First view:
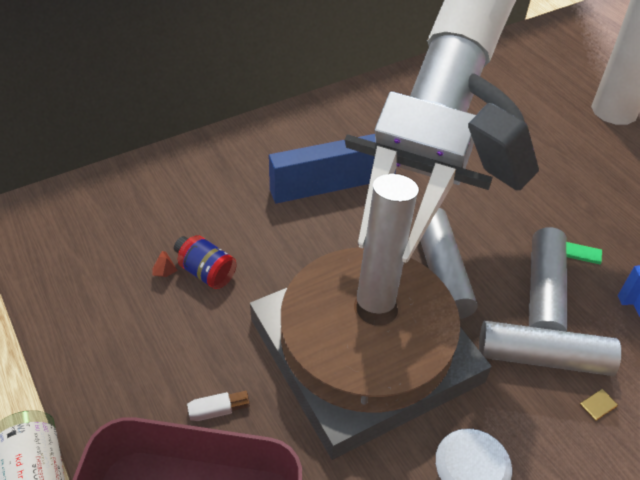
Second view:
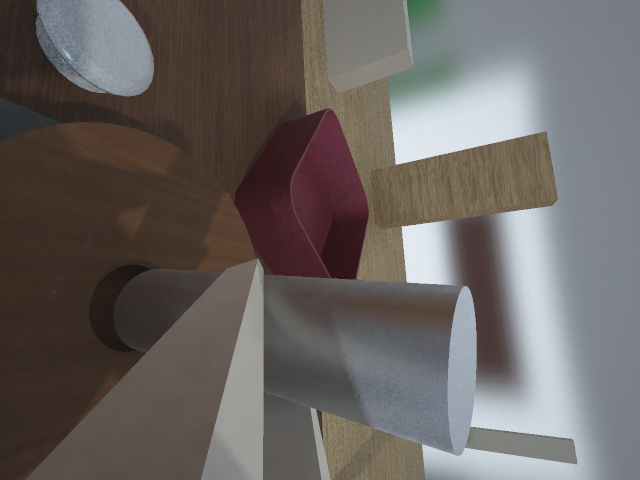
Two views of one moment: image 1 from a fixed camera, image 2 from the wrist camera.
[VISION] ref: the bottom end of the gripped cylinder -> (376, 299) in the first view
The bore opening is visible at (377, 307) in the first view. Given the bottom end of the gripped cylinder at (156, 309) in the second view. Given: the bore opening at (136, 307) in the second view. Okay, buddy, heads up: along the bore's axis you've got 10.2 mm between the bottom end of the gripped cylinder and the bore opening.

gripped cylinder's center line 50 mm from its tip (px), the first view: (384, 252)
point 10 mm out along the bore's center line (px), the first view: (378, 300)
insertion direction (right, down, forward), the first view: [-0.03, 0.66, 0.75]
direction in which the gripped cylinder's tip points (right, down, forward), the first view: [-0.08, 0.77, 0.63]
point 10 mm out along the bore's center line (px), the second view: (153, 306)
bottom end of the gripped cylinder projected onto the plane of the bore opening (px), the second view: (139, 310)
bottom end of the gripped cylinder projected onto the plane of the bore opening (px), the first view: (375, 306)
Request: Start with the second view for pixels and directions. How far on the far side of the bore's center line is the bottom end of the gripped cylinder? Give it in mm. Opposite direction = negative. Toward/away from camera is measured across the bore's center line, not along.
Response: 1
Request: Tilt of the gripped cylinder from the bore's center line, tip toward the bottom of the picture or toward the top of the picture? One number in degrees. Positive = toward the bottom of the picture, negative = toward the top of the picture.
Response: -7
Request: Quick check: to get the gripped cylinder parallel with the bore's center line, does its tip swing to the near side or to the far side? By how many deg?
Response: near side, 7 deg
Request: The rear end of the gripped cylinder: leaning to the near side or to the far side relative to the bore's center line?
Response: near side
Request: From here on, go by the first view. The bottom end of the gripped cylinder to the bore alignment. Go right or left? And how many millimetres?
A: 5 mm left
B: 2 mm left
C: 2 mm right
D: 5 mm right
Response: C
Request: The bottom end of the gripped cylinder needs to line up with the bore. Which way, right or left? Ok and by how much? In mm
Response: right, 2 mm
